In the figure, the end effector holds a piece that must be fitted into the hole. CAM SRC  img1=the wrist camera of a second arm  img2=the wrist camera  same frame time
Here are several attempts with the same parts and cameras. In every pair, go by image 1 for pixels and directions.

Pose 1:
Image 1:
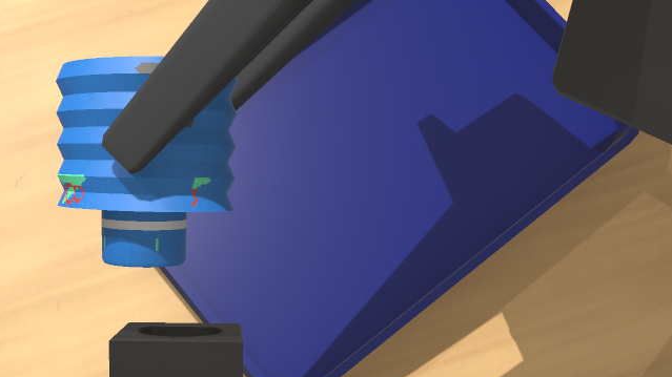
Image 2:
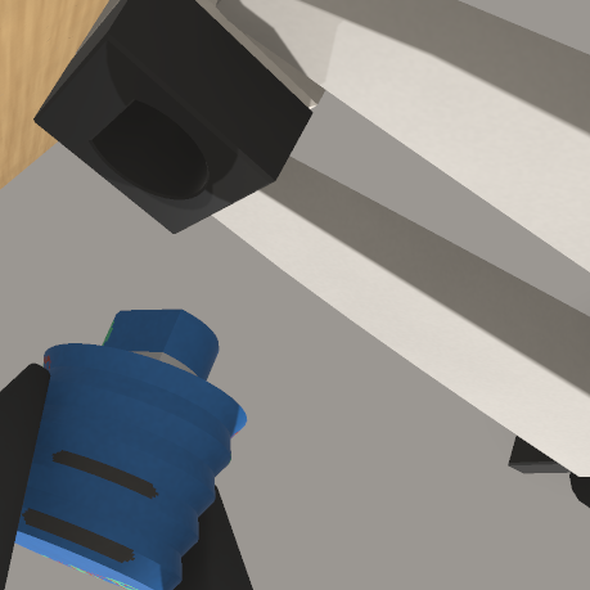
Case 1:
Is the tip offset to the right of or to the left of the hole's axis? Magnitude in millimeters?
left, 6 mm
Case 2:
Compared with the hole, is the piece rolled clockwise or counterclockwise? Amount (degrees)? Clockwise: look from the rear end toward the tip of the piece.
clockwise, 18°
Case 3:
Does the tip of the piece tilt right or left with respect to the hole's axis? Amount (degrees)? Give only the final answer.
left, 1°
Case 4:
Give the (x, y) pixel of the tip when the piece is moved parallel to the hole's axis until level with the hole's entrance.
(143, 341)
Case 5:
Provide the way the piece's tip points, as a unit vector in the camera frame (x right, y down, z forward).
[-0.02, 0.98, 0.18]

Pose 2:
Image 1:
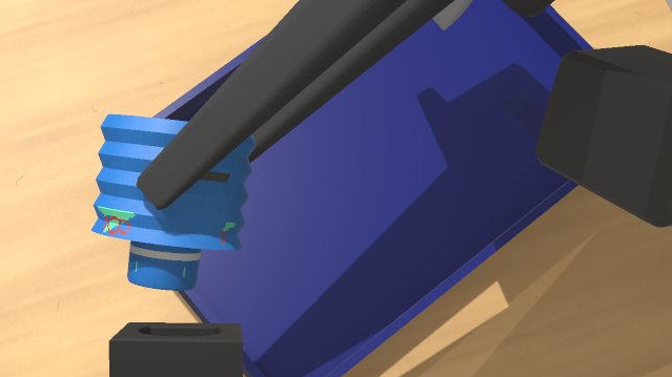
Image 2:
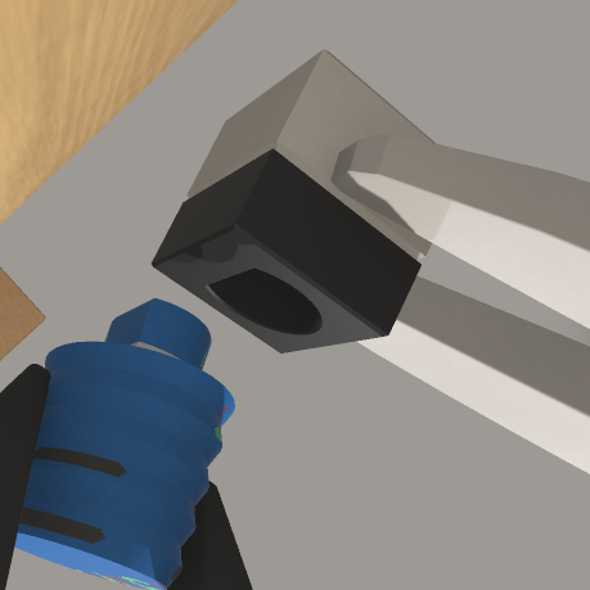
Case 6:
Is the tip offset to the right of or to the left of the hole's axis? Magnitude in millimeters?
left, 4 mm
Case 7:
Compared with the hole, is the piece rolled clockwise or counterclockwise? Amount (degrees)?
clockwise, 2°
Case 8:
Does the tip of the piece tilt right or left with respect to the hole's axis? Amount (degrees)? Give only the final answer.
left, 6°
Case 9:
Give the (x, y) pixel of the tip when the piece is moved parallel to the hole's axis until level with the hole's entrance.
(161, 323)
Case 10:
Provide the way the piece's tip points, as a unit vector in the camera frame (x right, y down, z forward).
[-0.11, 0.97, 0.20]
